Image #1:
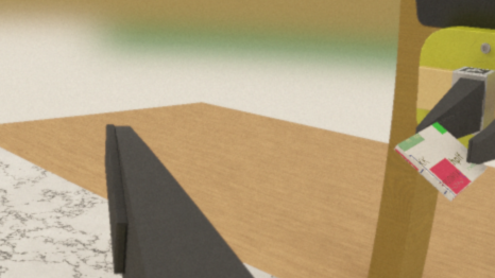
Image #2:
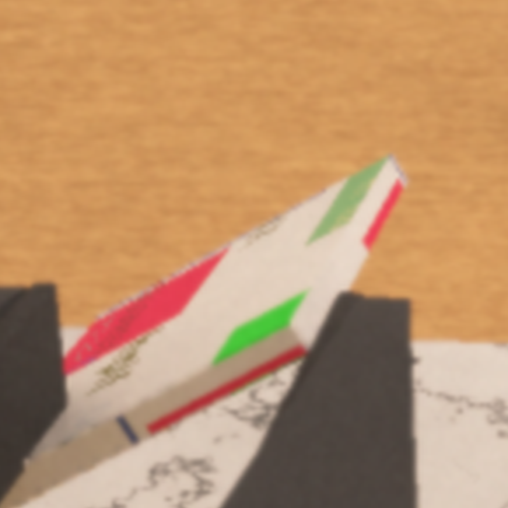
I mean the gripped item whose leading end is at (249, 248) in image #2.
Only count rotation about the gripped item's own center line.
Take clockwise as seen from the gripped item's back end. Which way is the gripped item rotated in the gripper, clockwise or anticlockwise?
anticlockwise

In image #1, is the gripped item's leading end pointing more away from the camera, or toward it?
toward
